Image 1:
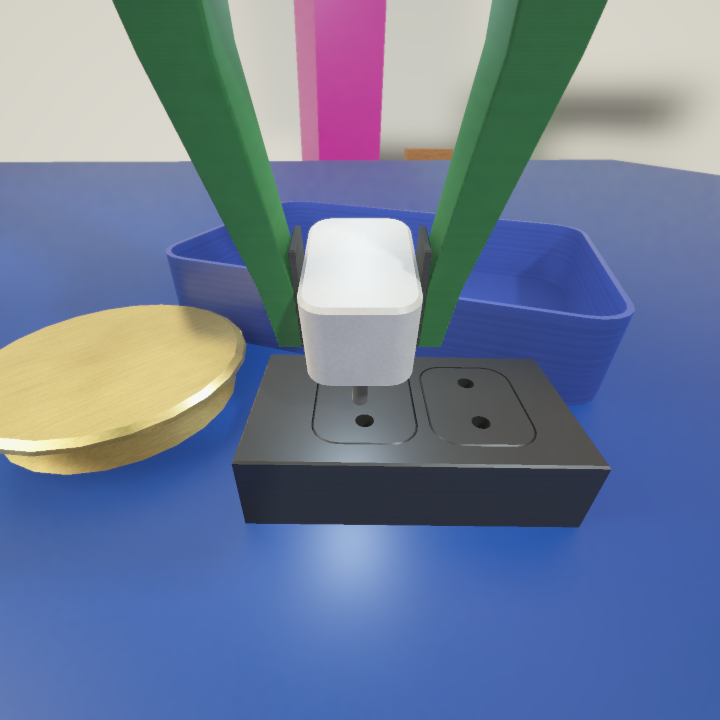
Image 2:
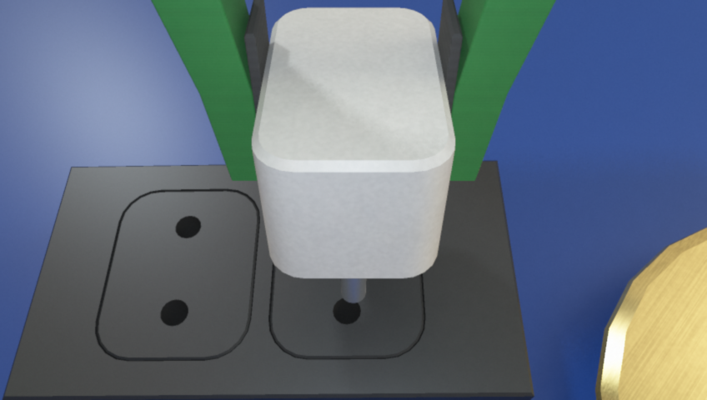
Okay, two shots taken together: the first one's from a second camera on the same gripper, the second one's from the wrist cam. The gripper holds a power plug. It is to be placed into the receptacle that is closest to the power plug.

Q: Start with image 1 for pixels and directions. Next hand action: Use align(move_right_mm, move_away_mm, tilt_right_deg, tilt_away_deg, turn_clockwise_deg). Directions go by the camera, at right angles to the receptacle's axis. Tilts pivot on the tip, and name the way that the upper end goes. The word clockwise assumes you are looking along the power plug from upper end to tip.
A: align(1.5, -1.0, 1, 13, 0)

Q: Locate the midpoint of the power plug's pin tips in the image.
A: (359, 375)

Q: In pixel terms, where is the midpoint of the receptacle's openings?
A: (364, 399)

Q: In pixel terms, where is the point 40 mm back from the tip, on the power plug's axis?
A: (359, 256)

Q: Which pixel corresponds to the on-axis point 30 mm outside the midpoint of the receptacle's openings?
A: (367, 312)

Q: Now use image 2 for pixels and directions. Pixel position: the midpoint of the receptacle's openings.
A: (347, 266)

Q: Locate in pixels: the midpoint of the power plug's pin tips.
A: (353, 252)

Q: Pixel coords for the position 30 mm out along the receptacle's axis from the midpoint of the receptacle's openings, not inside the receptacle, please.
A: (340, 188)

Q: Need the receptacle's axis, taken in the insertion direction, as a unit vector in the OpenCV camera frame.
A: [0.02, 0.51, 0.86]

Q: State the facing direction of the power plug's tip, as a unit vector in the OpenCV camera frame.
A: [0.00, 0.69, 0.72]

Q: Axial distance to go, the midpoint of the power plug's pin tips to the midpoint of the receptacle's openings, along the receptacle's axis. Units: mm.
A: 8.6 mm

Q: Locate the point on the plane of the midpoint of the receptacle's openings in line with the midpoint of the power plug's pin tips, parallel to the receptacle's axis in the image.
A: (354, 270)

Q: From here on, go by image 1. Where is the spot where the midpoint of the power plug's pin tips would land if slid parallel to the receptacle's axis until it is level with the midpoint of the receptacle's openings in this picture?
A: (359, 397)
